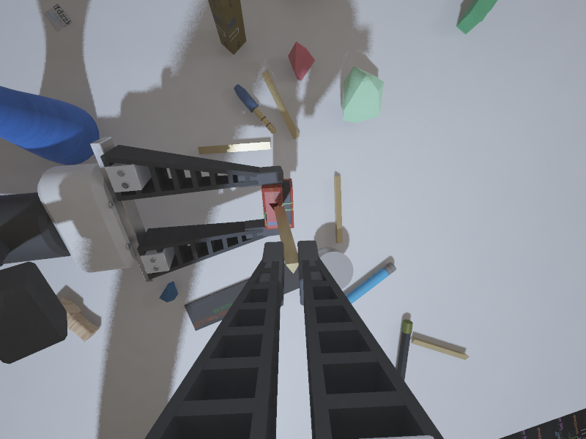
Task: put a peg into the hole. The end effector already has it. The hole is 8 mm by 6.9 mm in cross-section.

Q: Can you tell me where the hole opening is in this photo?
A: (274, 205)

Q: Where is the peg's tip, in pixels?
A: (279, 209)

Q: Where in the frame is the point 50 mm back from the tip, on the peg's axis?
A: (287, 245)

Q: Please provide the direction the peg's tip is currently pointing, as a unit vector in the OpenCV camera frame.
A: [-0.17, -0.47, 0.87]

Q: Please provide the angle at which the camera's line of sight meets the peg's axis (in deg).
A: 25°

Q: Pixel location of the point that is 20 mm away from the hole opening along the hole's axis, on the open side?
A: (273, 218)

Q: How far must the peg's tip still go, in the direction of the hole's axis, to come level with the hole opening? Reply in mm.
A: 6 mm

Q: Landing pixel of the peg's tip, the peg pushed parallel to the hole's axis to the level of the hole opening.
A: (279, 205)

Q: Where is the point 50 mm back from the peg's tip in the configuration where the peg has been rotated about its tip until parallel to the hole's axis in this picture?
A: (278, 248)

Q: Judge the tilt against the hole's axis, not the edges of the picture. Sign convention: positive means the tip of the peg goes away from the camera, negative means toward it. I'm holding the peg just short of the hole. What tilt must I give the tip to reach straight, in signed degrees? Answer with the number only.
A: -2

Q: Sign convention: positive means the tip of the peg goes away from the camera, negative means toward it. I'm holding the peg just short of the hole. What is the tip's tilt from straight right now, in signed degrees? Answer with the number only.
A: 2

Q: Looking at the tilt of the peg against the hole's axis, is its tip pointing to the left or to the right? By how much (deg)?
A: Left, 6°
